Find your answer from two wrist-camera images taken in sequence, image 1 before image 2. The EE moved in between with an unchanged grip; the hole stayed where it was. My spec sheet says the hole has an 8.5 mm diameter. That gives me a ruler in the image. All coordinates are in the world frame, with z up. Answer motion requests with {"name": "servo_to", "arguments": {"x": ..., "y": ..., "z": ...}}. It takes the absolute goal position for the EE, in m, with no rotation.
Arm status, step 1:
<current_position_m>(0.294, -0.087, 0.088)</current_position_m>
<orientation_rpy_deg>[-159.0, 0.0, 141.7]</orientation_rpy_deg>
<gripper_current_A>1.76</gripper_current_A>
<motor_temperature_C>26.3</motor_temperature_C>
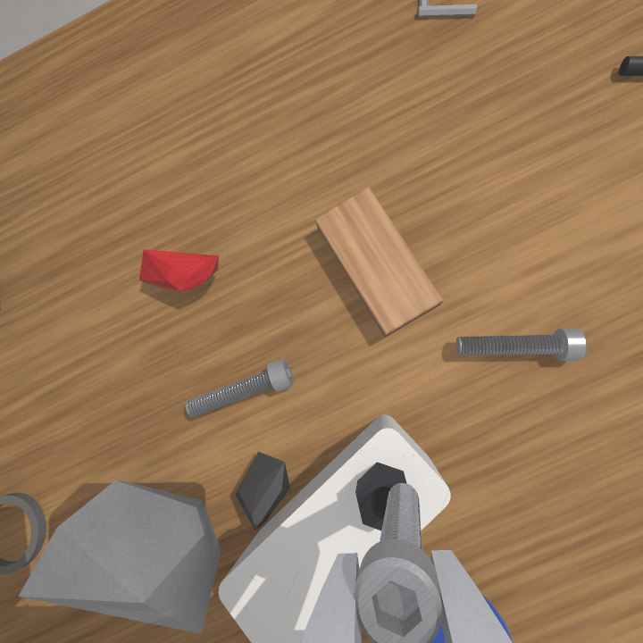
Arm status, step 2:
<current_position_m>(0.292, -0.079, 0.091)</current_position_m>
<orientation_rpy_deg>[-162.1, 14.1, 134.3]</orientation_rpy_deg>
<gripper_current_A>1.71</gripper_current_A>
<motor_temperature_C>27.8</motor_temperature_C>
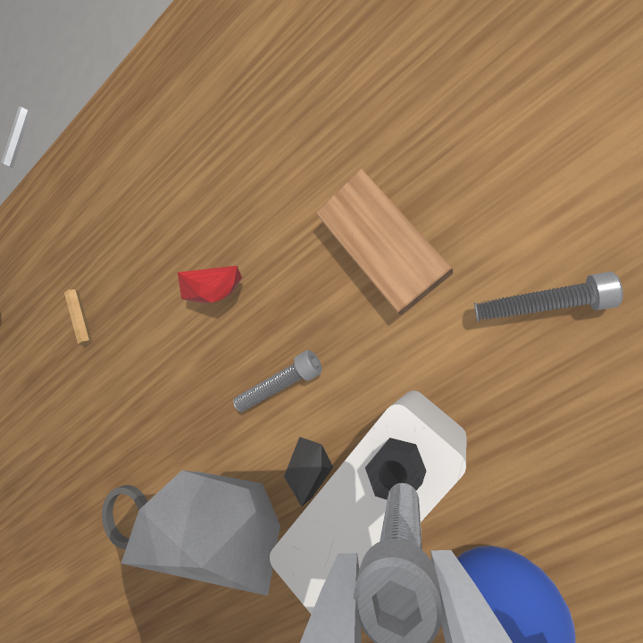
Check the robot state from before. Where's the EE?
(0.292, -0.079, 0.091)

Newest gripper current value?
1.71 A

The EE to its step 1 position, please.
{"name": "servo_to", "arguments": {"x": 0.294, "y": -0.087, "z": 0.088}}
